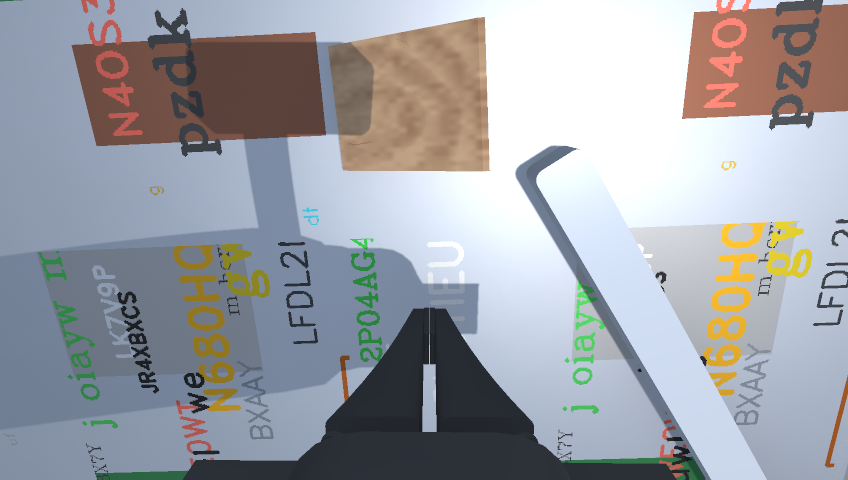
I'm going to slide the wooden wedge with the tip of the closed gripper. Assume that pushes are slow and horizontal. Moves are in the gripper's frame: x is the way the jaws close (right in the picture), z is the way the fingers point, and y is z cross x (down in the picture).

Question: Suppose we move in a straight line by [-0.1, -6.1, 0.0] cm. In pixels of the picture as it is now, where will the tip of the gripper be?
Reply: [427, 156]

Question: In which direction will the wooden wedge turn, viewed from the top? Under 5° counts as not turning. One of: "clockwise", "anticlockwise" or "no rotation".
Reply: no rotation

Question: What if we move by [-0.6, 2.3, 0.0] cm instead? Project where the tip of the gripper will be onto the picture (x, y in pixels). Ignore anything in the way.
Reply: [414, 374]

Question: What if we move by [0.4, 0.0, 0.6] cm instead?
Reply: [438, 315]
